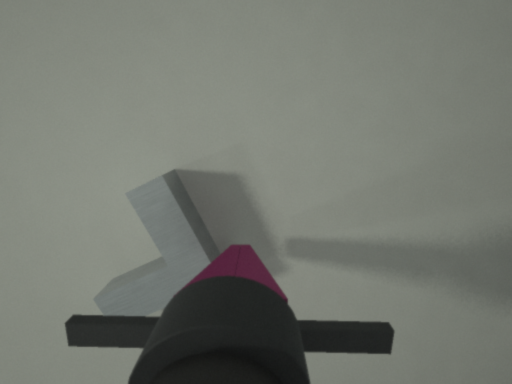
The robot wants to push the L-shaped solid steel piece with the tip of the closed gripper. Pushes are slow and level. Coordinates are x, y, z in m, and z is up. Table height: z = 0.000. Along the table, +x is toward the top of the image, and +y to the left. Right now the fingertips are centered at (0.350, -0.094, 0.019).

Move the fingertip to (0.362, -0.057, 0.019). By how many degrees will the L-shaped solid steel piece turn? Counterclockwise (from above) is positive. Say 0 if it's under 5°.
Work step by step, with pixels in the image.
The push goes from (240, 254) to (183, 236).
In the image, it goes mostly left.
The center of mass is at (166, 256). Projected to the push's height, it's at (163, 261).
The push's line passes above the center of mass.
Pushing left, above the center of mass, turns it counterclockwise.
Answer: 14

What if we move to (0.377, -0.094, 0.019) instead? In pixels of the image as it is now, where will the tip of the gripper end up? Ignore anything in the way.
(240, 213)
